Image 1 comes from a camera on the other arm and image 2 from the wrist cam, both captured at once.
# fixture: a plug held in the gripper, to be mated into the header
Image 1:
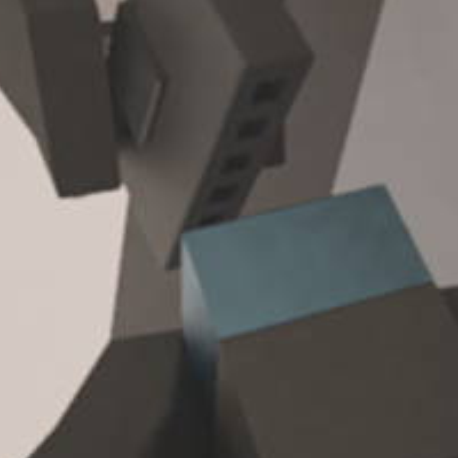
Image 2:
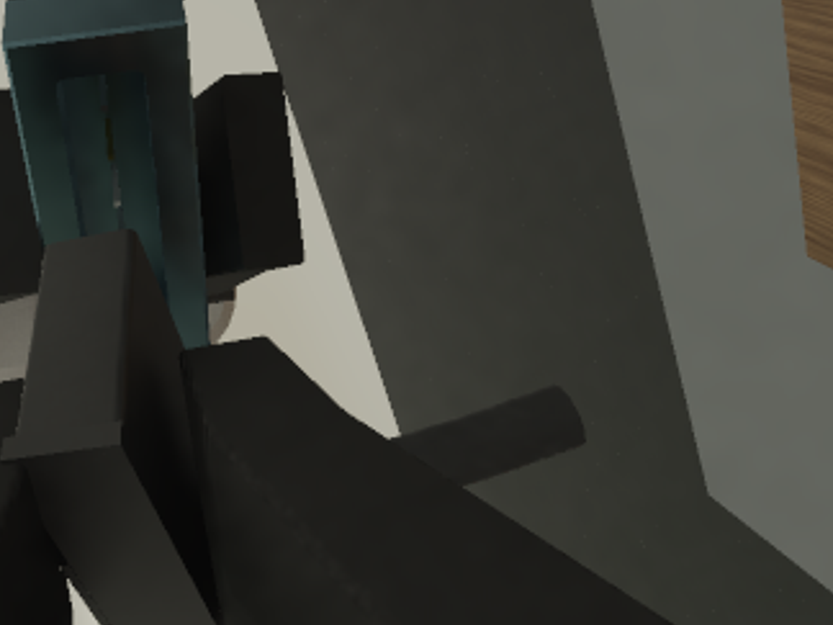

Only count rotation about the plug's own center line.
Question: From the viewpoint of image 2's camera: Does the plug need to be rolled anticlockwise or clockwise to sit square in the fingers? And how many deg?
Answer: 12.0 degrees clockwise
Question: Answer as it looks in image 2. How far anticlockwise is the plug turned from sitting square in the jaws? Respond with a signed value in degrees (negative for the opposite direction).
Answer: +12.0
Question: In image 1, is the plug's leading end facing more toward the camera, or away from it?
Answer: Toward
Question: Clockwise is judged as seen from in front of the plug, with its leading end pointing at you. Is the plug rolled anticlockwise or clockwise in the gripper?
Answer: Clockwise
